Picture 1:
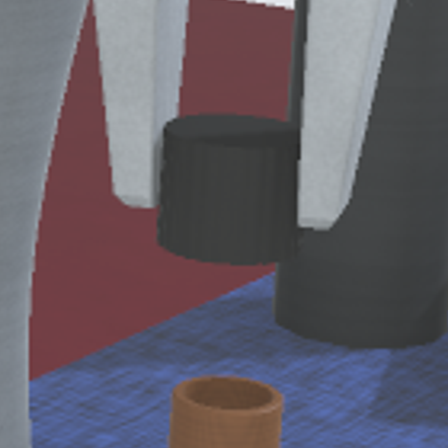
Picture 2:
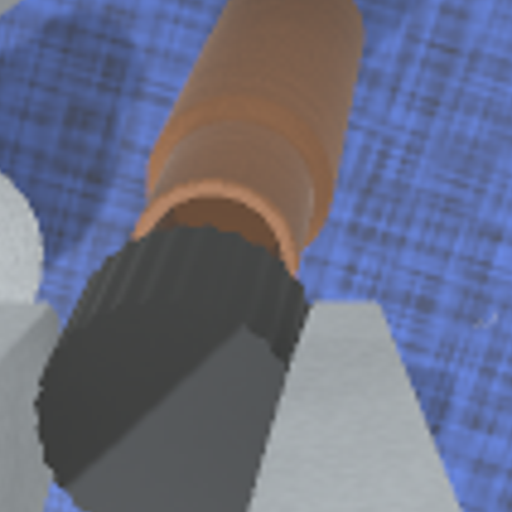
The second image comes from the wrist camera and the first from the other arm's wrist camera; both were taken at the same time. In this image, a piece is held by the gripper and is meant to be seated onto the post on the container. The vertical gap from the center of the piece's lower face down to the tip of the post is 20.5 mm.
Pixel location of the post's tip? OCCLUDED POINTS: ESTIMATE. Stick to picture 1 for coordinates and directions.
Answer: (227, 393)
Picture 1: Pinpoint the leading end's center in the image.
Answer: (229, 244)
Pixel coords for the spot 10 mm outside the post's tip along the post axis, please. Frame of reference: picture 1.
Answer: (233, 320)
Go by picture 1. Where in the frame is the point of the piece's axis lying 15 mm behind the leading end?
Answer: (237, 132)
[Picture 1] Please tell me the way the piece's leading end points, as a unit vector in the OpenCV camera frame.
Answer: [-0.08, 0.99, 0.14]
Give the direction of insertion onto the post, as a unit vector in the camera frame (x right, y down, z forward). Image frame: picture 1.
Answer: [-0.08, 0.99, 0.14]
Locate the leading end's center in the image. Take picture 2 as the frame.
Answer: (195, 342)
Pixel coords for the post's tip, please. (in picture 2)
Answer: (213, 261)
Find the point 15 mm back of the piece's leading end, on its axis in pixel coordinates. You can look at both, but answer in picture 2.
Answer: (169, 424)
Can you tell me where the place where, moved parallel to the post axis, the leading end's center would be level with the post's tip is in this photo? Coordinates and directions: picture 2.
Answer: (225, 250)
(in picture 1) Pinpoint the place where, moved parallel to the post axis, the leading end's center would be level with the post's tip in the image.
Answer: (218, 394)
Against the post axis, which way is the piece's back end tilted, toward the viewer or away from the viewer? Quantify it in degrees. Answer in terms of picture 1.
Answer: 0°
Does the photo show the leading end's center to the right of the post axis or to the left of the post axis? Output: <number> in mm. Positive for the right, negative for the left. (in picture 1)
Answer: -1.3
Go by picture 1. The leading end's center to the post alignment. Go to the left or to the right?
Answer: Right
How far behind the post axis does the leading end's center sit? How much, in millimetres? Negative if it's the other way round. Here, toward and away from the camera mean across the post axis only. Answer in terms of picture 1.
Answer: -0.8
